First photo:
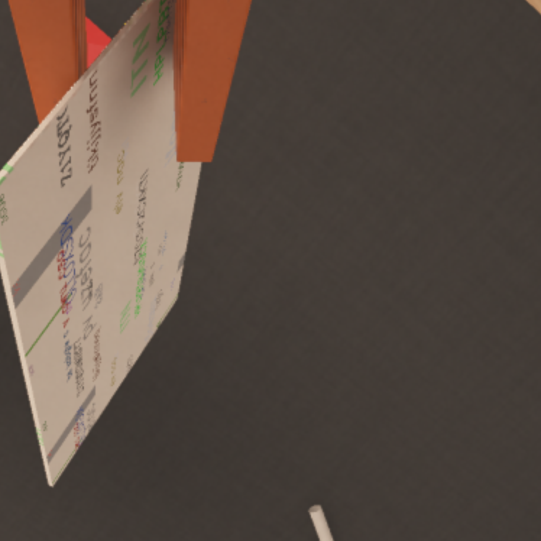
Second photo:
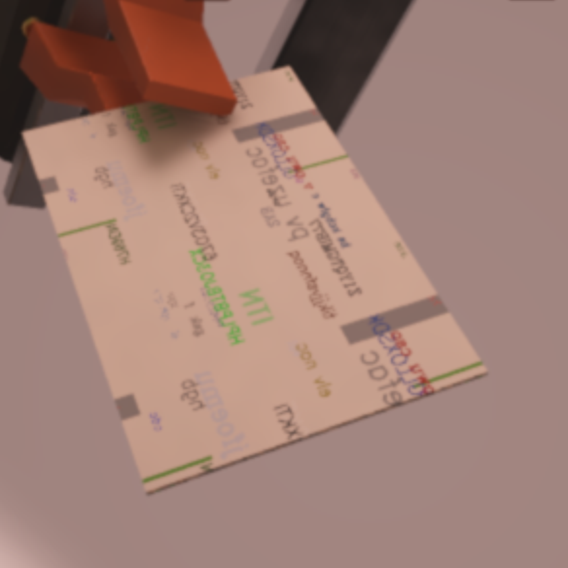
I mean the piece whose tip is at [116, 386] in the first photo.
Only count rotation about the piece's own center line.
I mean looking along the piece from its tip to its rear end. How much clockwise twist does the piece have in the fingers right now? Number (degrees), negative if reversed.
-30
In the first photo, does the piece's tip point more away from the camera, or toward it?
away
